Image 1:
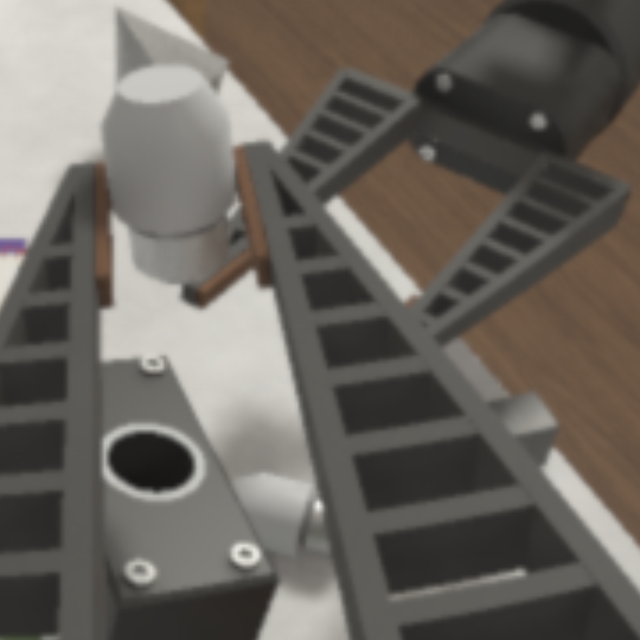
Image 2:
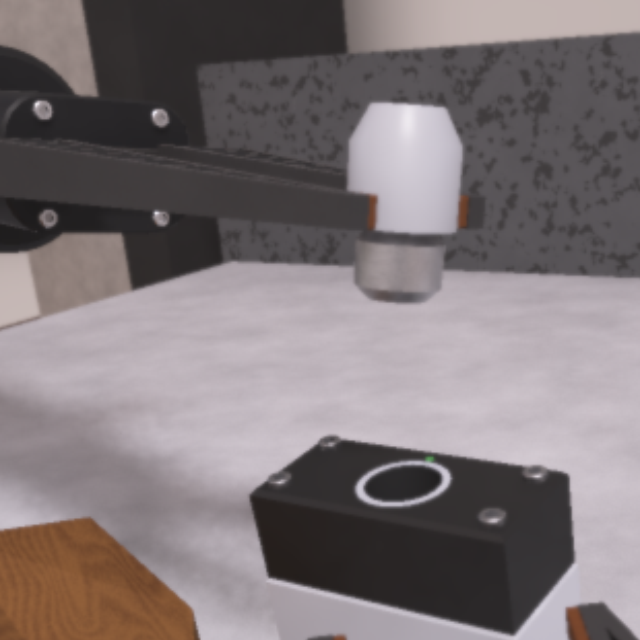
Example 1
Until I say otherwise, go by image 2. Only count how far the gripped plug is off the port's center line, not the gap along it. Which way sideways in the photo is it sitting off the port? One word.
right
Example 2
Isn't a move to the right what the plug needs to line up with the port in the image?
No
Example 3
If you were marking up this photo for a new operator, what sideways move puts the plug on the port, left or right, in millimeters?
Left, 4.5 mm
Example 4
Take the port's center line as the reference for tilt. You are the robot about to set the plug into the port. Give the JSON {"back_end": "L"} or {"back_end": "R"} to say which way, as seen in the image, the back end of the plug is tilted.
{"back_end": "R"}
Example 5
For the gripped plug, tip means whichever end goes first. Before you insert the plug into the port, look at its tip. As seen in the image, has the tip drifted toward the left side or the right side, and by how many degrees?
The left side, 12 degrees
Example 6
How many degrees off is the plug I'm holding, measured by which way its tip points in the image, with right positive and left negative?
-12°
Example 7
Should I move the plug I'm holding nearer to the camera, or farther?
I should move it farther.
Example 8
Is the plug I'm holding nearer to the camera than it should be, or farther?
It's nearer than it should be.
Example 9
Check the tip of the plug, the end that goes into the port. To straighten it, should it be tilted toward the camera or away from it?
Away from it
